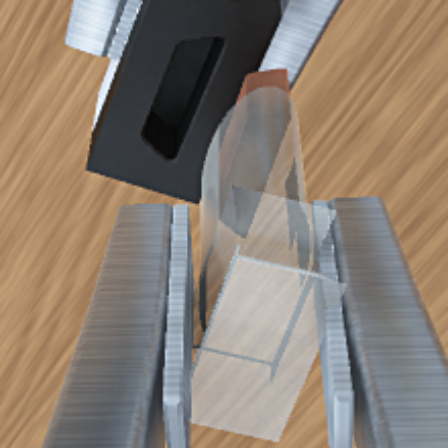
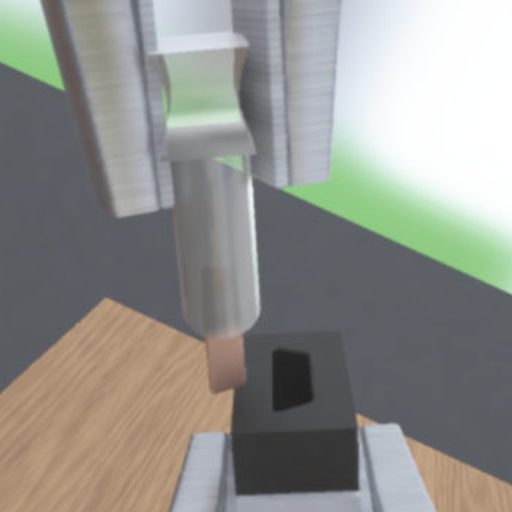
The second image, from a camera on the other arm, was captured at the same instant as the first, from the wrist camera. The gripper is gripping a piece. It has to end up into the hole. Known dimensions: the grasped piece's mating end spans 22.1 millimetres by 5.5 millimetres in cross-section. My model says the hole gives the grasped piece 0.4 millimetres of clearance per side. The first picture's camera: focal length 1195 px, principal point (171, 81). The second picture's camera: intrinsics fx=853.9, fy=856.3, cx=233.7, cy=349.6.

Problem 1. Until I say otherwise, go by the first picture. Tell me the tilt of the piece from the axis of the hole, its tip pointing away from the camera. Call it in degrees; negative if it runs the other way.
0

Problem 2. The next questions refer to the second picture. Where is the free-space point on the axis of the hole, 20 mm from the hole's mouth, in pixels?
(285, 260)

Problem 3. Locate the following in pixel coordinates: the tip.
(226, 363)

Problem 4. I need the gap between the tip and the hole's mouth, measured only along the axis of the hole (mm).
4

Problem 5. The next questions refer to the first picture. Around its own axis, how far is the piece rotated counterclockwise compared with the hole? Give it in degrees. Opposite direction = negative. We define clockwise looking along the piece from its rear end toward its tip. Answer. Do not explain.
+4

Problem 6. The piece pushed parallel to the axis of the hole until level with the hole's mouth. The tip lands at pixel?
(247, 111)

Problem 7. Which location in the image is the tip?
(247, 123)

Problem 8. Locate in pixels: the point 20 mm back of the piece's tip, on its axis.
(250, 202)

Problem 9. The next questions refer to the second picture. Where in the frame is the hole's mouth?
(291, 376)

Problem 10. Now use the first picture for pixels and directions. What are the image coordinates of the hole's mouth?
(179, 97)

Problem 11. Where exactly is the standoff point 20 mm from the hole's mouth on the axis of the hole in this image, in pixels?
(175, 172)

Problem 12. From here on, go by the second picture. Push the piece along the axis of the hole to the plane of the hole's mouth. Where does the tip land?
(228, 383)

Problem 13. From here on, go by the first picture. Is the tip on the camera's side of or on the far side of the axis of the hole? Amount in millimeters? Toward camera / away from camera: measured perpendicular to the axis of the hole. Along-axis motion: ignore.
2 mm to the far side

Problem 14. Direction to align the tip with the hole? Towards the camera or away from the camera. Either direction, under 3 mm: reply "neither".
neither

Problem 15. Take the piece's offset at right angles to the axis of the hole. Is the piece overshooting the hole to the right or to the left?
right

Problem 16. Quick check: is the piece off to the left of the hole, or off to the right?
It's off to the right.

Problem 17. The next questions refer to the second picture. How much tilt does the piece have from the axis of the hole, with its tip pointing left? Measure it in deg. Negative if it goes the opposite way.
0
